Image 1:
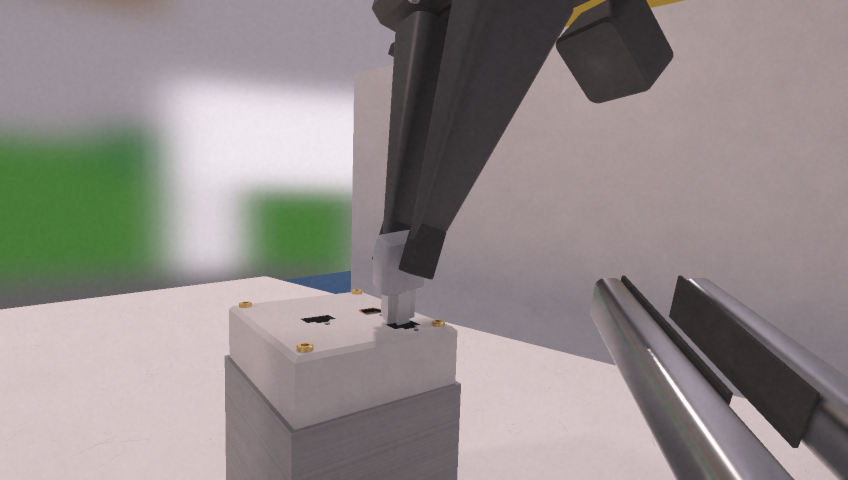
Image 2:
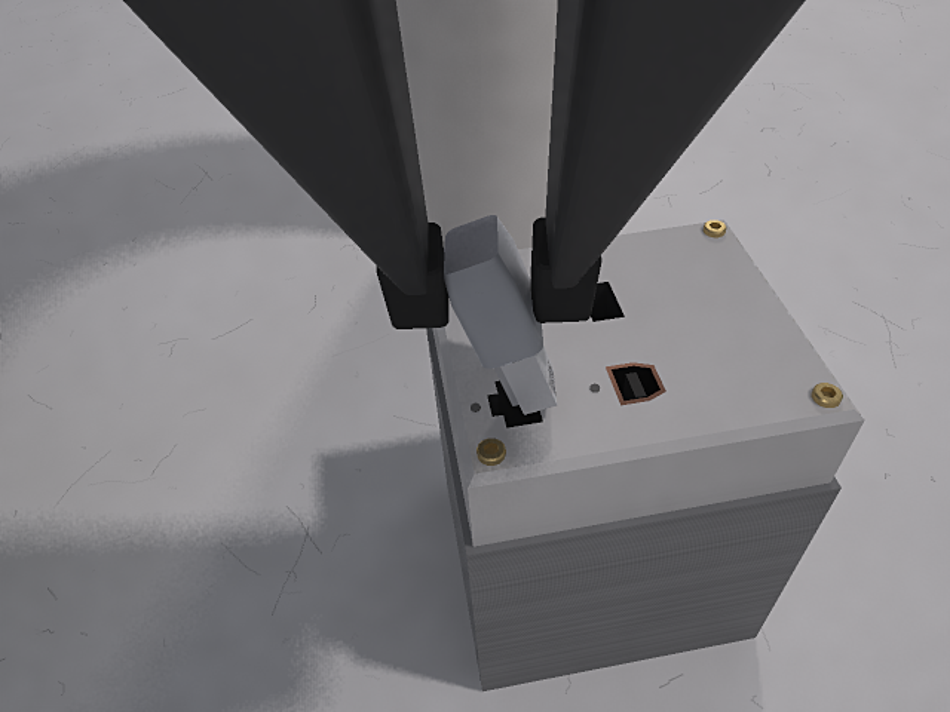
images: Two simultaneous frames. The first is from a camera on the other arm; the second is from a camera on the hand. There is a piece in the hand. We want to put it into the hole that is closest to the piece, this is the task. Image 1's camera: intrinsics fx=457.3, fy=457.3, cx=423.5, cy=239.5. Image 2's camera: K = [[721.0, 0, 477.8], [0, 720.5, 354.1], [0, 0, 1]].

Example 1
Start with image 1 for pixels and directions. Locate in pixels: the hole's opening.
[403, 324]
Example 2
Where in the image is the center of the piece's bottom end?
[397, 316]
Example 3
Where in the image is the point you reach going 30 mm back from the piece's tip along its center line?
[400, 250]
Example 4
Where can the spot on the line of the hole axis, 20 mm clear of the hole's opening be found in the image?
[404, 274]
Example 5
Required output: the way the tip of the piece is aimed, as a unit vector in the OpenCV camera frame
[-0.06, 0.89, 0.45]
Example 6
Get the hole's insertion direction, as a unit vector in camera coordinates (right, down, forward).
[-0.03, 0.99, 0.10]
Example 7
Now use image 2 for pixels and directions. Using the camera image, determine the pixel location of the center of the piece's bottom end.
[539, 391]
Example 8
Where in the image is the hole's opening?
[518, 401]
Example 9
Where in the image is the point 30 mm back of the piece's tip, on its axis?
[482, 268]
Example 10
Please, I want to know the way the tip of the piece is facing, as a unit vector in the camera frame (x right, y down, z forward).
[0.38, 0.73, 0.56]
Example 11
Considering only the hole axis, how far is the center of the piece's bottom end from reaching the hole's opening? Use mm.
2.2 mm
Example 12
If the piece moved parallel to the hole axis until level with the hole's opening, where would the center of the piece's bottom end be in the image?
[539, 398]
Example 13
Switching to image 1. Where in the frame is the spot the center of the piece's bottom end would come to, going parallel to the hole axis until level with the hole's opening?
[397, 321]
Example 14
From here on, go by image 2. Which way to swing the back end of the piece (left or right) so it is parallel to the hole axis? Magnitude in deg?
Right, 20°
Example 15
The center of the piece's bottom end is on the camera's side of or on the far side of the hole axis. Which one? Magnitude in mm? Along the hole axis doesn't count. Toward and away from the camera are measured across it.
Far side, 0.8 mm
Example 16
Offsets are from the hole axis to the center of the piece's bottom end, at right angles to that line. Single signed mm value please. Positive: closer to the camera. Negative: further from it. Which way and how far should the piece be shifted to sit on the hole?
0.8
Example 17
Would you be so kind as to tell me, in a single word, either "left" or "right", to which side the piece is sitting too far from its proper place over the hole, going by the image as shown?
right
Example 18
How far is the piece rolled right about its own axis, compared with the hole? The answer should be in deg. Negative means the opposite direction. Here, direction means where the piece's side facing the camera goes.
-9
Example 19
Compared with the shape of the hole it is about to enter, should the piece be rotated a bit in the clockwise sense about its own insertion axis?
No
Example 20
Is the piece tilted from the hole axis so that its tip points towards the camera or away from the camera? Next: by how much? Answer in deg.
Towards, 7°
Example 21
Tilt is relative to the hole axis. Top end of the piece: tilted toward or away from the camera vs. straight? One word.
away
